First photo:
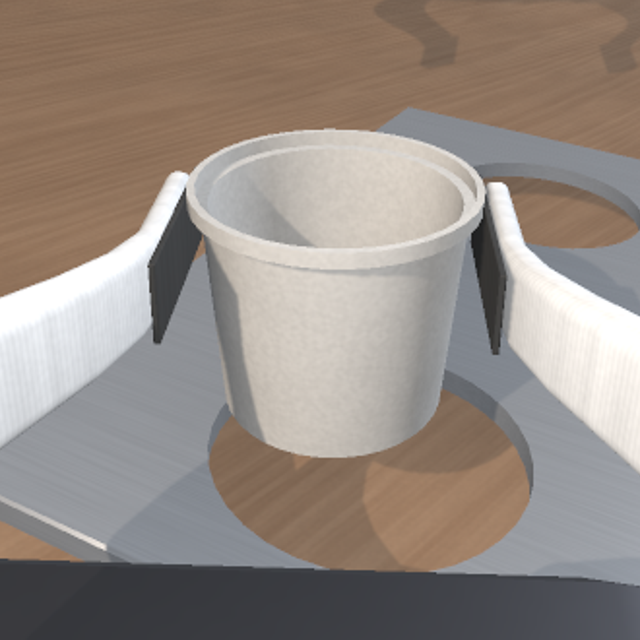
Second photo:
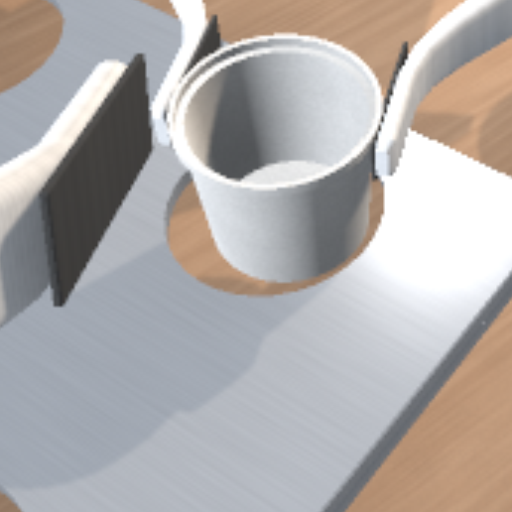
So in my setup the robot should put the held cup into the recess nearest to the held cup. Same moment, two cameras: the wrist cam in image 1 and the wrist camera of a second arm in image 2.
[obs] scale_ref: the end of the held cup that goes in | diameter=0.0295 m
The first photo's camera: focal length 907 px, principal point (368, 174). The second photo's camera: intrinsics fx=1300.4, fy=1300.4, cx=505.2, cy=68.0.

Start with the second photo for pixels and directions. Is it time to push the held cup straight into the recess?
Not yet. Tilt the held cup's tail end 3 degrees left, pivoting on its lower end. Move the held cup 8.3 mm farther from the camera. Then push it straight in.

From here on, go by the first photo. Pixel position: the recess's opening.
(371, 445)

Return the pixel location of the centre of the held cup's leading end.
(333, 384)

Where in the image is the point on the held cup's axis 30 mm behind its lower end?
(336, 187)

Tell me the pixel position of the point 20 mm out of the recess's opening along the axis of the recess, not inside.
(385, 318)

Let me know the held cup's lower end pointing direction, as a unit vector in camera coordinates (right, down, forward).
[-0.03, 0.92, 0.40]

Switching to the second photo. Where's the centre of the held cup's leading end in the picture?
(291, 218)

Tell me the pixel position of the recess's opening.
(275, 205)

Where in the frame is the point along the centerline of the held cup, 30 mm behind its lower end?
(276, 110)

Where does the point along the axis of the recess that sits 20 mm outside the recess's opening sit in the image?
(259, 136)

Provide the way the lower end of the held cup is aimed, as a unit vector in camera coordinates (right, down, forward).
[-0.03, 0.71, 0.70]

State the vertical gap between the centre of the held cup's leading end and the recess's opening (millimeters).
4.6 mm

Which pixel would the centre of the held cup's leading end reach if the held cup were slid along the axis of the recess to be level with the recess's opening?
(294, 234)

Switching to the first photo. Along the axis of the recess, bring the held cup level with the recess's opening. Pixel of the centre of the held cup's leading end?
(331, 411)
